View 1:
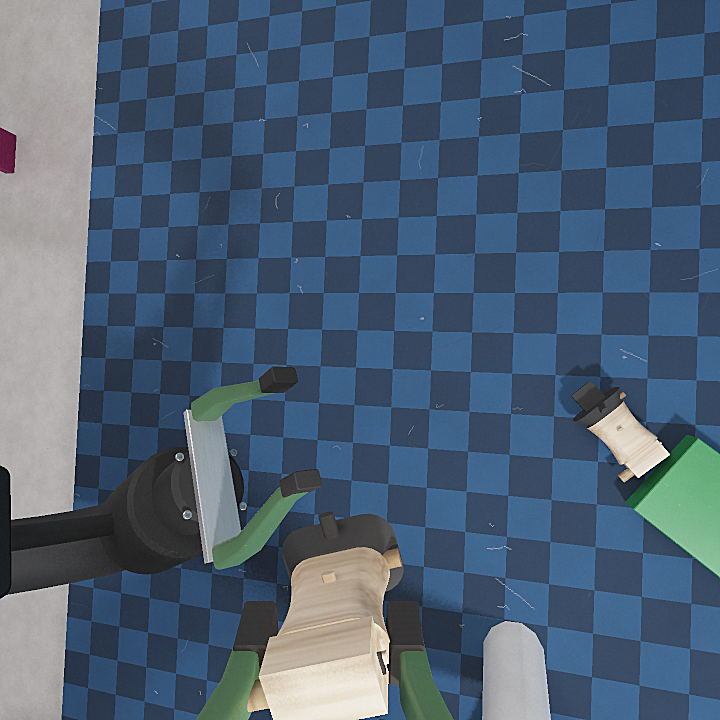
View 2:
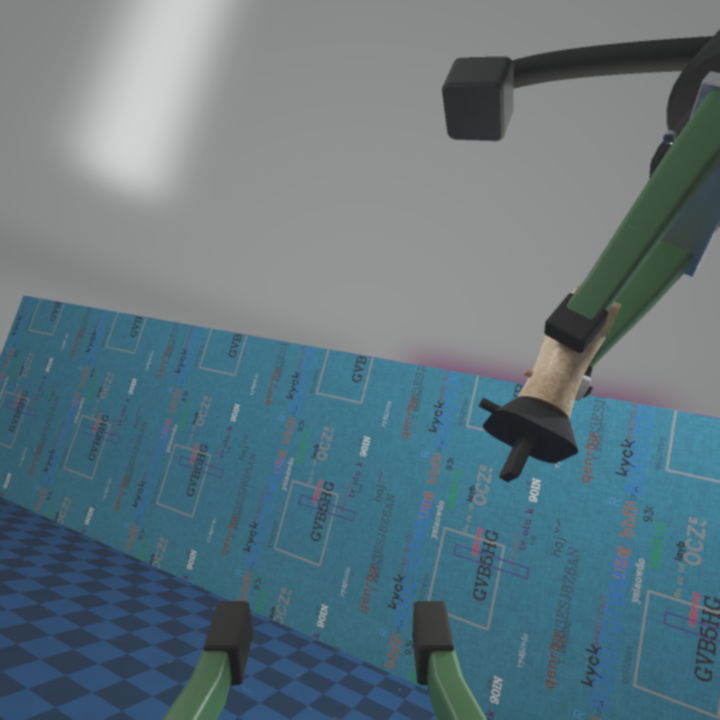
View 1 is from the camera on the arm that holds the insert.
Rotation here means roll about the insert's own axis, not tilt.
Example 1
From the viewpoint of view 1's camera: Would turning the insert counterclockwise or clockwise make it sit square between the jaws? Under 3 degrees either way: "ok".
clockwise
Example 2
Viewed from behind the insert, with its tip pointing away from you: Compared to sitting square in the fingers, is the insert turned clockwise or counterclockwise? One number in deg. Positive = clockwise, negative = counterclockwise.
-15.0
